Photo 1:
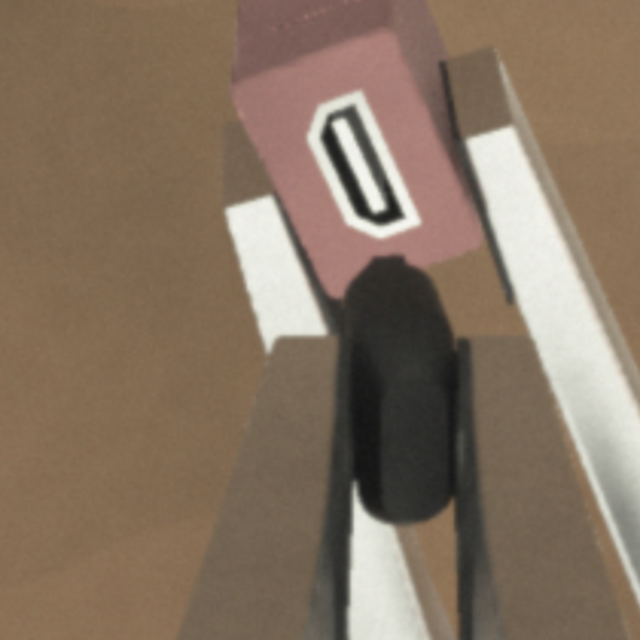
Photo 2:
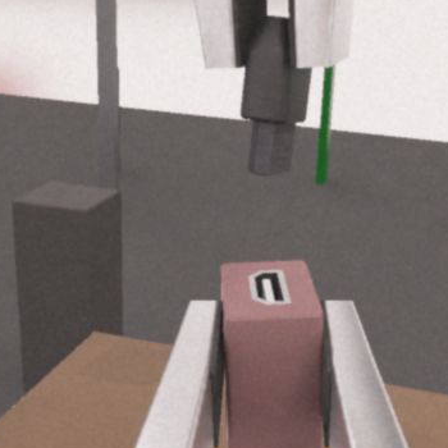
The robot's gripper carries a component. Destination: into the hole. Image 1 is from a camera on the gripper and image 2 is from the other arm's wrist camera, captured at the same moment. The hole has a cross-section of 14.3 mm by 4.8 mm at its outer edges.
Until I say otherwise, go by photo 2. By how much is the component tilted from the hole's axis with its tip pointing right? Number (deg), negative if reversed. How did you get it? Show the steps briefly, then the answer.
Tip at x=268, y=171
20 mm back along its center line: x=281, y=56
If it were straight, that would be at x=266, y=56
The difference has a component of 14.8 px right
At about 5.87 px/mm, that's 14.8 / 5.87 = 2.5 mm
Its tail end leans asin(2.5 / 20) = 7° that way, so its tip points left
Answer: -7

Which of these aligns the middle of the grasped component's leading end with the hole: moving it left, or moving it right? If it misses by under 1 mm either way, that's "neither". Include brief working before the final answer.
Tip at x=268, y=171, hole at x=268, y=286
Gap along the axis ≈ 23.9 mm
Pushed straight in, it lands at x=269, y=295
Its miss has a component of 1.2 px right
Scale that way ≈ 5.26 px/mm
Offset = 1.2 / 5.26 = 0.2 mm
Answer: neither

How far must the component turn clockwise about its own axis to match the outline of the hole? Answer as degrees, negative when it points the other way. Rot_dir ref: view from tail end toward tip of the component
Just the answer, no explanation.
-22

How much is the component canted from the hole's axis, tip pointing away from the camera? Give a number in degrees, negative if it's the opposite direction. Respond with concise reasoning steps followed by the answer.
If it were straight, the component would be seen about 75° from end-on
It's seen about 84° from end-on
Its tail end leans 84 - 75 = 9° away from the camera, so its tip points towards the camera
Answer: -9

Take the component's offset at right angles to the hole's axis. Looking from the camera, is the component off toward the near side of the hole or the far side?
Near side

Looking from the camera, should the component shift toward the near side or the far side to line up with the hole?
Far side
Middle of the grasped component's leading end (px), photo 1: x=379, y=326
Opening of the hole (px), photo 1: x=359, y=169
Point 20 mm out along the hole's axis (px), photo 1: x=363, y=269
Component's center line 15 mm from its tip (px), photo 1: x=398, y=393
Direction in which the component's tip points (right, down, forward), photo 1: [-0.13, -0.30, 0.94]
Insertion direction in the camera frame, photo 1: [-0.05, -0.47, 0.88]
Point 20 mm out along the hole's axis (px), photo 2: x=267, y=186
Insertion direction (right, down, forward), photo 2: [0.01, 0.94, 0.34]
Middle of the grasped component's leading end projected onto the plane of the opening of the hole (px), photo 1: x=373, y=202

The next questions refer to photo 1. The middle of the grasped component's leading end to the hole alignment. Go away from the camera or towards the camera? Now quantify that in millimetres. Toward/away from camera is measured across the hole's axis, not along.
3.8 mm towards

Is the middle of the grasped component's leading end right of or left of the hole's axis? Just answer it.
Right
